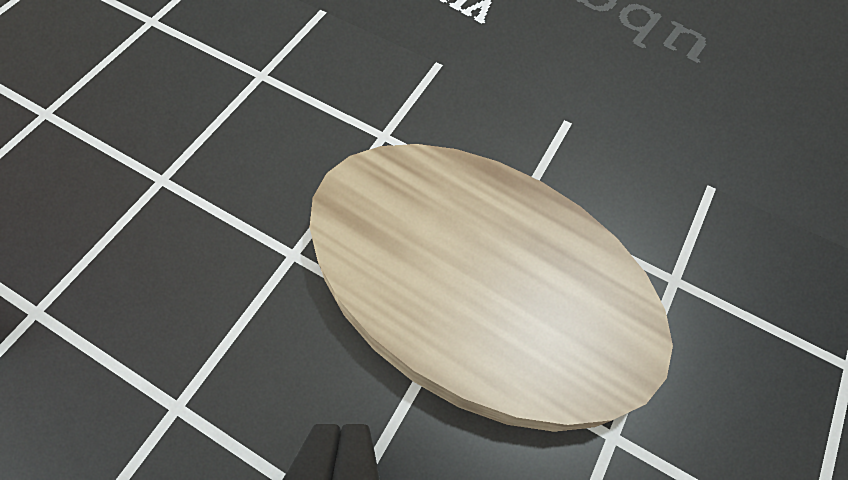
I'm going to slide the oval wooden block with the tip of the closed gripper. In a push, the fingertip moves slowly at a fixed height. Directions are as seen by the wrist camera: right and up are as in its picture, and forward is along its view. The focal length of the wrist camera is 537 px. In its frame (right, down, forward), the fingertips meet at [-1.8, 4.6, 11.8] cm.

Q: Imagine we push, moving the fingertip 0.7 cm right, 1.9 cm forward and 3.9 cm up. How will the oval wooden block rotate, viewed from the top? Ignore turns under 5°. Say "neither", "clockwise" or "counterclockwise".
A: clockwise

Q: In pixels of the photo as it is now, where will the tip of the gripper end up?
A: [381, 270]
